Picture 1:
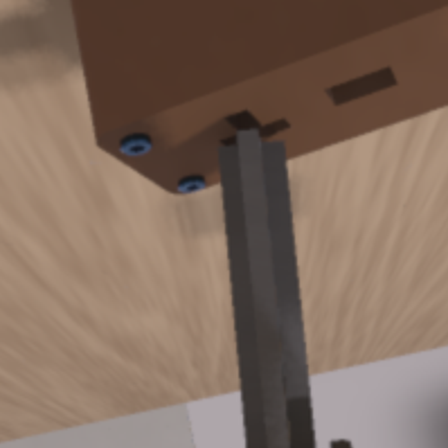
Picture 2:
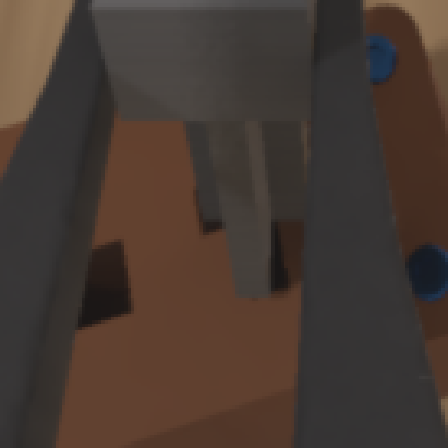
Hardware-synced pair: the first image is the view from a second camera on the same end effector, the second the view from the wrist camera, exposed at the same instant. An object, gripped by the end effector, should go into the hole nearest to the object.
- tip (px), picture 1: (250, 140)
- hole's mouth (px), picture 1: (248, 126)
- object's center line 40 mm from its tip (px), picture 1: (274, 392)
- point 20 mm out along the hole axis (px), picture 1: (275, 242)
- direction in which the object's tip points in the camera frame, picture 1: [-0.10, -0.99, 0.11]
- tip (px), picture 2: (255, 237)
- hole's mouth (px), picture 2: (258, 230)
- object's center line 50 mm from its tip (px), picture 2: (225, 28)
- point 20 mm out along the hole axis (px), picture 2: (220, 188)
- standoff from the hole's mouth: 3 mm
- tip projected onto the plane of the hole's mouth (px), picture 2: (260, 243)
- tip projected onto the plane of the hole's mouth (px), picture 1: (246, 124)
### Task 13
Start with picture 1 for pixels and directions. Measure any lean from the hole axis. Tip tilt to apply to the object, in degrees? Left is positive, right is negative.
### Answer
+7°
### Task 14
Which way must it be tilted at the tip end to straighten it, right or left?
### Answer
left
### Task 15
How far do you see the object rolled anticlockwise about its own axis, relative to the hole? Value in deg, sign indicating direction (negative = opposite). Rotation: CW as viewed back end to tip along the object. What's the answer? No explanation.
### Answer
-15
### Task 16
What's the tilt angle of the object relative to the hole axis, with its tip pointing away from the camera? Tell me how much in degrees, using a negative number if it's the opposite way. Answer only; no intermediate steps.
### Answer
-7
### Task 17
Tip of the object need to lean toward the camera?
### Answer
No
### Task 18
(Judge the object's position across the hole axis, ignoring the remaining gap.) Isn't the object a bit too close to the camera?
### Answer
Yes
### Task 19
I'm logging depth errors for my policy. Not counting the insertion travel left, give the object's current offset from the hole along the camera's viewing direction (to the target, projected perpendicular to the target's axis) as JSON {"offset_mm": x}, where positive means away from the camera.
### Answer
{"offset_mm": -1}
